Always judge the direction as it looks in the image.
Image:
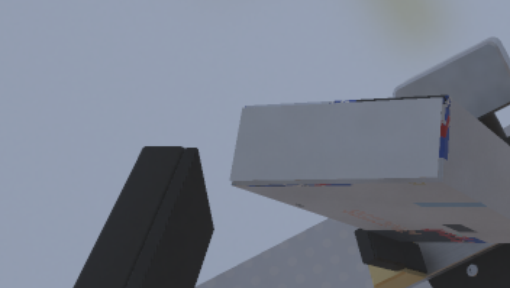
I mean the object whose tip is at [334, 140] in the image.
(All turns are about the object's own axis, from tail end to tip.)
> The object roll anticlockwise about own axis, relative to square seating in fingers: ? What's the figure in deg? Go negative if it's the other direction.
-24
